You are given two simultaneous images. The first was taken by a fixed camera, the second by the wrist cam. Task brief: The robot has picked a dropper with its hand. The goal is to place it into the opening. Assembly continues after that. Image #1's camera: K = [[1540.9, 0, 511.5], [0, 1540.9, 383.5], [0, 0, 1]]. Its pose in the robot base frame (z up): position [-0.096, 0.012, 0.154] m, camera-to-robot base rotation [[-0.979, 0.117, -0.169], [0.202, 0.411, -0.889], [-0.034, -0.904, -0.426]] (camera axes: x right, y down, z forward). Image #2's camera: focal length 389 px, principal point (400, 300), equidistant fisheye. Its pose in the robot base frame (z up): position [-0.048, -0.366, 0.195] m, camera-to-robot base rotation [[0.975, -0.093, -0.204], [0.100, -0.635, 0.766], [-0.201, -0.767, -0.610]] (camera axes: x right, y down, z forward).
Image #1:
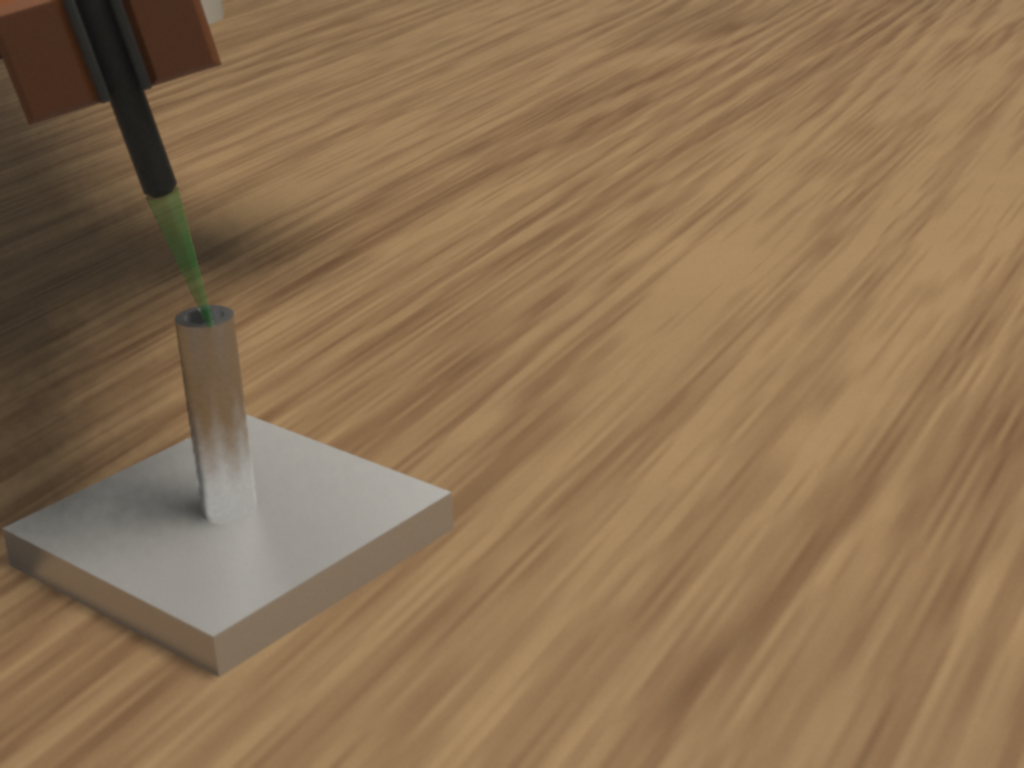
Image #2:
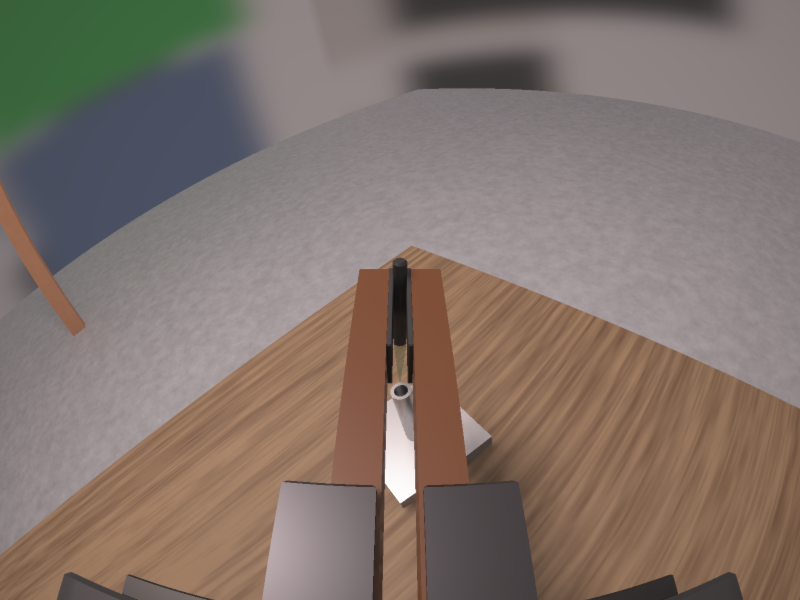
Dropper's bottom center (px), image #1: (210, 326)
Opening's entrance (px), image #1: (204, 316)
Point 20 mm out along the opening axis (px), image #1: (190, 210)
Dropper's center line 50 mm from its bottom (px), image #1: (113, 58)
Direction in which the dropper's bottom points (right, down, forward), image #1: [0.22, 0.85, 0.48]
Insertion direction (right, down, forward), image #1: [0.03, 0.90, 0.43]
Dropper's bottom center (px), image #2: (400, 381)
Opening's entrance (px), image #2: (400, 390)
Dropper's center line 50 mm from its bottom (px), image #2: (400, 301)
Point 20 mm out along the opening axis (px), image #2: (392, 363)
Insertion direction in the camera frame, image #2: [0.20, 0.77, 0.61]
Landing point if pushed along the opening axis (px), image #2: (400, 381)
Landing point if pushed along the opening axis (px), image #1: (211, 328)
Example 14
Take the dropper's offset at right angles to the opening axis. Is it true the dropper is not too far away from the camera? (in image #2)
No
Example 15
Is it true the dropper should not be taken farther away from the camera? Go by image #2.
Yes
